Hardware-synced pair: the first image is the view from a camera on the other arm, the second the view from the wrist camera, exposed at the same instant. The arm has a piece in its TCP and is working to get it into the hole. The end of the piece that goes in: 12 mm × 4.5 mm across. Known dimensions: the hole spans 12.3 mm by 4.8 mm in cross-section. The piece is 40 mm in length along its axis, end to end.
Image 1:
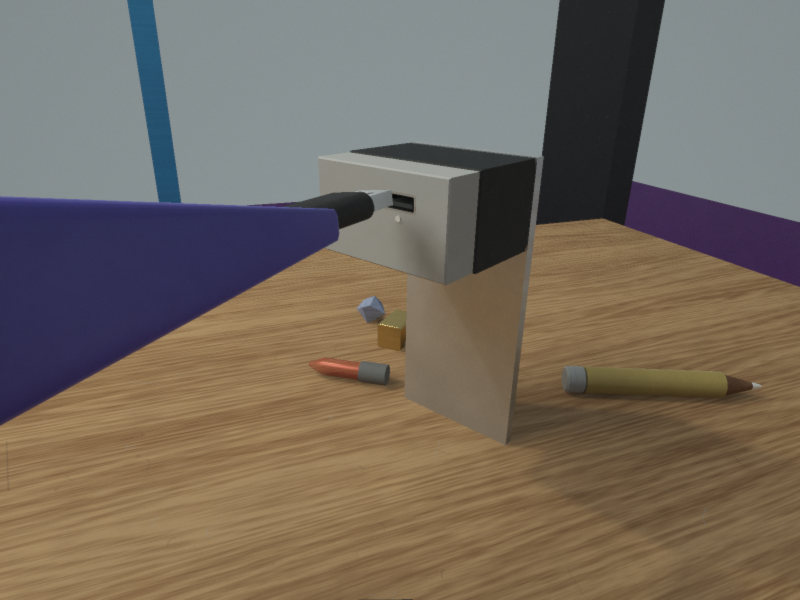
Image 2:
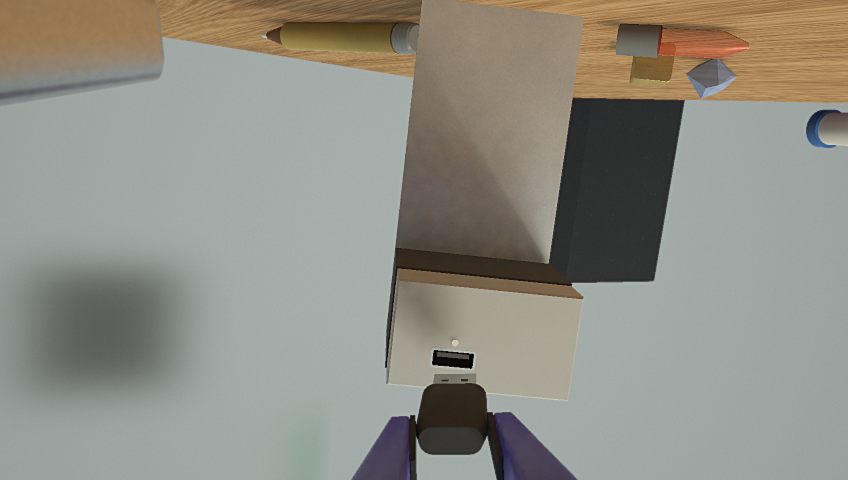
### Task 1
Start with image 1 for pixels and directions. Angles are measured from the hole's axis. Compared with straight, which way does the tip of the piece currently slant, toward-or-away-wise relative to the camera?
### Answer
Away from the camera
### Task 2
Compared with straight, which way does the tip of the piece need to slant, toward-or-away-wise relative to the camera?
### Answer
Toward the camera
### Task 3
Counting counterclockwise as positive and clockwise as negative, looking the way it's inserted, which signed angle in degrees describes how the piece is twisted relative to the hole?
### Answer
9°
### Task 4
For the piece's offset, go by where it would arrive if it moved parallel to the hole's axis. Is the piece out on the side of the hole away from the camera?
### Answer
No
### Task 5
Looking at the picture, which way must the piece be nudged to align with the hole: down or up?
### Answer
Down
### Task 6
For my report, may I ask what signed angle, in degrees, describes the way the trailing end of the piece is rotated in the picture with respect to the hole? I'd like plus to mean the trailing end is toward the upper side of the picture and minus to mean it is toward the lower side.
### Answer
-3°
